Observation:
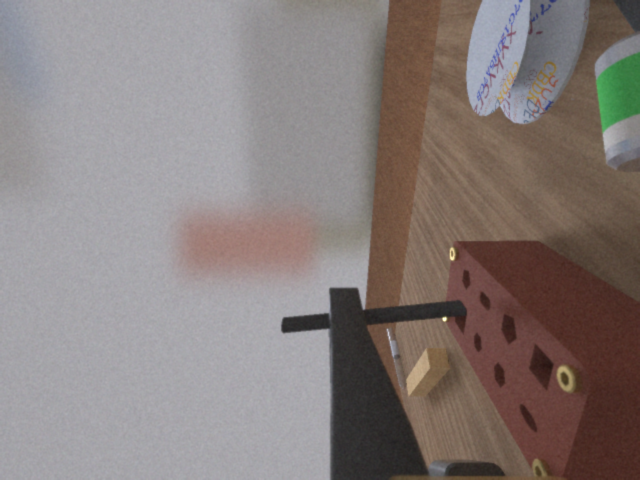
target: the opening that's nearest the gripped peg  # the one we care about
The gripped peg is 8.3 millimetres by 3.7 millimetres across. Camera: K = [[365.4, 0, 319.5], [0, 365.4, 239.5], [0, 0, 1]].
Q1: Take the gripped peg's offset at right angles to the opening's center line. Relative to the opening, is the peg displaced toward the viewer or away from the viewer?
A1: Away from the viewer
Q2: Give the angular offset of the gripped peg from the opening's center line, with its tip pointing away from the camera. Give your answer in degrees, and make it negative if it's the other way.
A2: -3
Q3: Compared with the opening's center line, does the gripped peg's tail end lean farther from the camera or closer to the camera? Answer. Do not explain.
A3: Farther
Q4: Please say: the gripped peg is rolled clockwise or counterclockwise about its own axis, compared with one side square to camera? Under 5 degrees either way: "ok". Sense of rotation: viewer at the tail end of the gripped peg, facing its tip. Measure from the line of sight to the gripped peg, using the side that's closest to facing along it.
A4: Clockwise
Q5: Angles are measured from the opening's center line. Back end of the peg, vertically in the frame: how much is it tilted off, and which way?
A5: 5°, down
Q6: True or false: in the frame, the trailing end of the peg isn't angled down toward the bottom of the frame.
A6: False
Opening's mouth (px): (484, 300)
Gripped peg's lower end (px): (463, 307)
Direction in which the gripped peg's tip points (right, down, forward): [0.99, -0.11, -0.04]
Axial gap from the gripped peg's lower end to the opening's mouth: 7.0 mm
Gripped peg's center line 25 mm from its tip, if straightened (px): (399, 307)
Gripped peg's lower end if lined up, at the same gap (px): (466, 300)
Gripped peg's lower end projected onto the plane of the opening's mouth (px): (481, 307)
